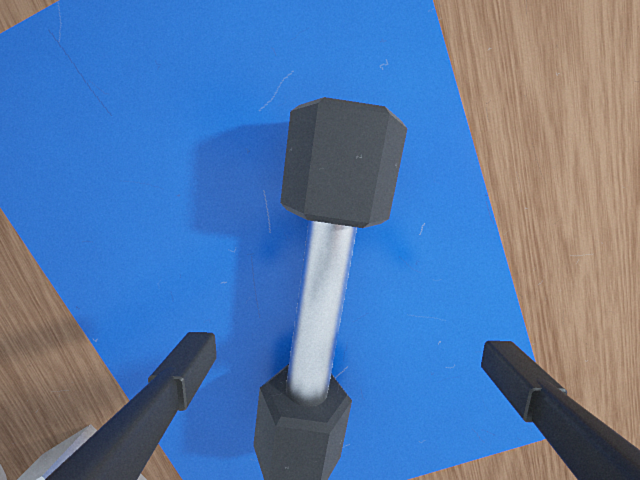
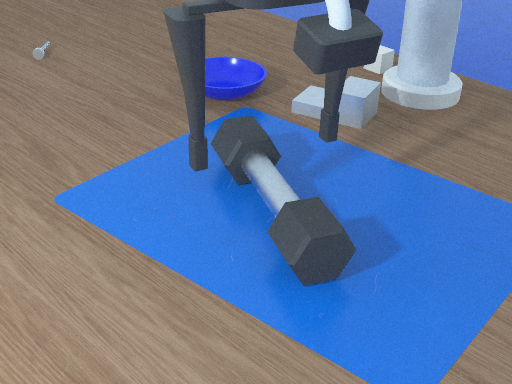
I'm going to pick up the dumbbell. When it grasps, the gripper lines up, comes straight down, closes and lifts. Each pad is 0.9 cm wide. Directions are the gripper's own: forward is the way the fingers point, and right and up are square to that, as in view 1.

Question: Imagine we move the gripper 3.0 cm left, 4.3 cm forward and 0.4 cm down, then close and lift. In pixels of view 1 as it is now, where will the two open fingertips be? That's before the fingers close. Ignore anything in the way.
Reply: (192, 303) and (380, 309)

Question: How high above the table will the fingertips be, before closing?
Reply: 2.0 cm

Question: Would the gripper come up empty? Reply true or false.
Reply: false

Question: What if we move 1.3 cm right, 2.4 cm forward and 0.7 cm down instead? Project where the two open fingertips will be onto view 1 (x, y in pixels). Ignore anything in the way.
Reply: (263, 329) and (479, 336)

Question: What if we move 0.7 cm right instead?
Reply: (235, 346) and (501, 354)

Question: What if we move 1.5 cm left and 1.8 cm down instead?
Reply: (182, 383) and (436, 391)

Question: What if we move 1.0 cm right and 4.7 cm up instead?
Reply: (235, 227) and (531, 234)

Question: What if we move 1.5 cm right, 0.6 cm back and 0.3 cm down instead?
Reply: (250, 364) and (529, 372)

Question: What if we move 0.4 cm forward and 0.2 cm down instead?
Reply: (221, 344) and (475, 351)

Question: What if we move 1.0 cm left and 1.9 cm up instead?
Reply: (185, 299) and (461, 306)
